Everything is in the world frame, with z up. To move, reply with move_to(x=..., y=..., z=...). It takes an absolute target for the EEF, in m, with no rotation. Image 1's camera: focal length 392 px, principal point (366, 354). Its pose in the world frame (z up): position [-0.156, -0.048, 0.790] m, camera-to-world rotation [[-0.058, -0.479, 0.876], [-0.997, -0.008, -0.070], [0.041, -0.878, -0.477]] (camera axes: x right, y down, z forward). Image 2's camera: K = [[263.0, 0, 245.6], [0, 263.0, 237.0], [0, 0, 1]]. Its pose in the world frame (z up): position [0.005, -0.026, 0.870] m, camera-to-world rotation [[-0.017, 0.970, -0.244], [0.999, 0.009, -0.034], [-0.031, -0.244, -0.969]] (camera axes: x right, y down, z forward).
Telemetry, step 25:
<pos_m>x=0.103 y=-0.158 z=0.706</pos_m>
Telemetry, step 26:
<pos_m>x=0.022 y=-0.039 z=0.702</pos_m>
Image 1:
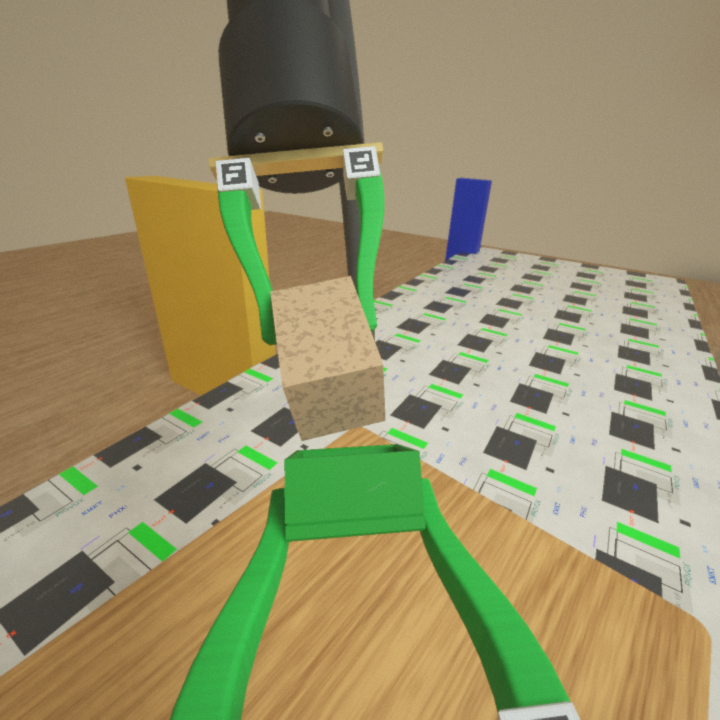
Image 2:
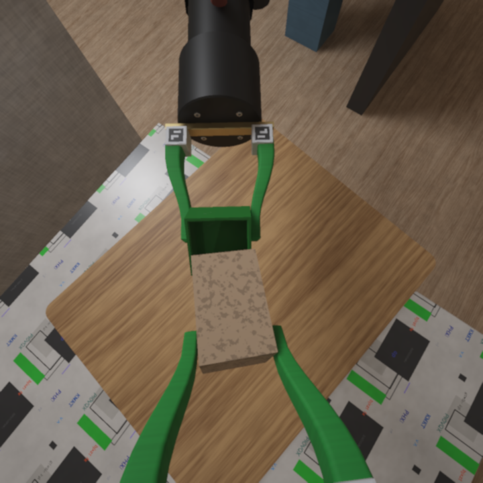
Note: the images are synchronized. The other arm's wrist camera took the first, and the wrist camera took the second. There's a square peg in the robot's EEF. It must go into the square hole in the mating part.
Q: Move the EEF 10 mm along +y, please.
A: move_to(x=0.022, y=-0.029, z=0.702)
